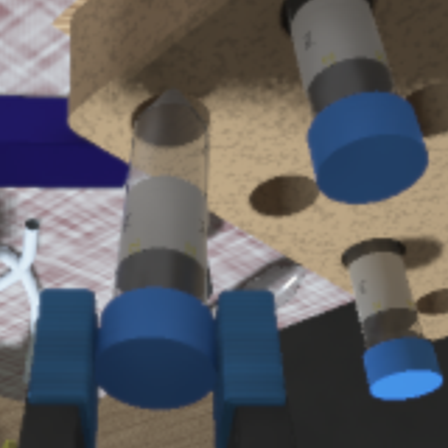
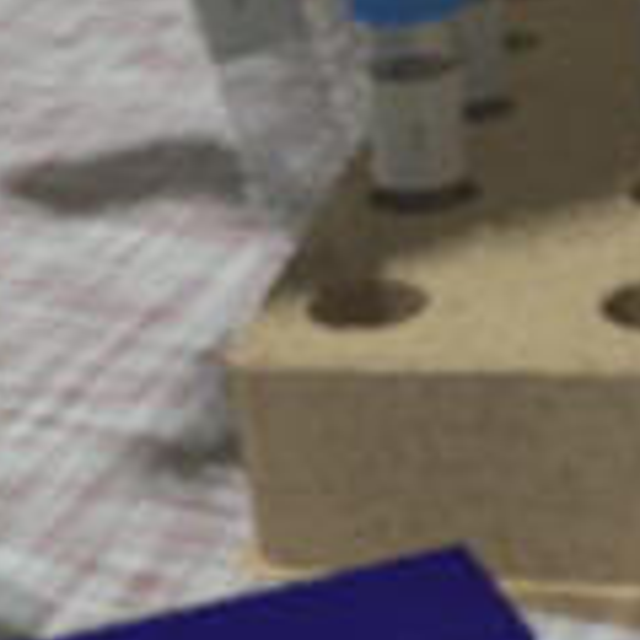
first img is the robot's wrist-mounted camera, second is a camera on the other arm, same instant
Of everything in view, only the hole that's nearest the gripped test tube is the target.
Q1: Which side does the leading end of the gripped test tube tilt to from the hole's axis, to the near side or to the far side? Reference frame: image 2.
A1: Near side
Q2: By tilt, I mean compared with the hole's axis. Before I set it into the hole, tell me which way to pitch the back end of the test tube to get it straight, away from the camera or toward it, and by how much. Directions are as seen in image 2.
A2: Toward the camera by 7°
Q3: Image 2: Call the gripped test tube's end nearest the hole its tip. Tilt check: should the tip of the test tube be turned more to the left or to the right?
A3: left
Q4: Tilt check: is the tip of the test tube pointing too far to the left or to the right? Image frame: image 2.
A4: right
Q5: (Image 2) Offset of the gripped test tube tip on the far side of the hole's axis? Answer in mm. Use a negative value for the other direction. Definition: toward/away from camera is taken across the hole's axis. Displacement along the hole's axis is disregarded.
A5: +9
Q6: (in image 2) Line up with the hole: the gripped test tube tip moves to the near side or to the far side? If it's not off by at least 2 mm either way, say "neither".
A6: Near side
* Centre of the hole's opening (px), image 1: (171, 122)
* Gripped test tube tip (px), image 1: (173, 95)
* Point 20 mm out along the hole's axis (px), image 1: (177, 191)
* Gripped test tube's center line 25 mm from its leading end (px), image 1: (168, 169)
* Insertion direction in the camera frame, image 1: [-0.04, -0.81, 0.58]
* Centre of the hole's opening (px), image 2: (368, 302)
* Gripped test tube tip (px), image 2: (333, 274)
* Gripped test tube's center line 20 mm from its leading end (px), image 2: (293, 150)
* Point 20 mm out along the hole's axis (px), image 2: (354, 174)
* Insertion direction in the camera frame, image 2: [0.13, 0.87, 0.48]
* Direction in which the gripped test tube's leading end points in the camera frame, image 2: [0.31, 0.88, 0.36]
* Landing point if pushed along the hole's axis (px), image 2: (334, 281)
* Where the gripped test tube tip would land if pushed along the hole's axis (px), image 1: (172, 91)
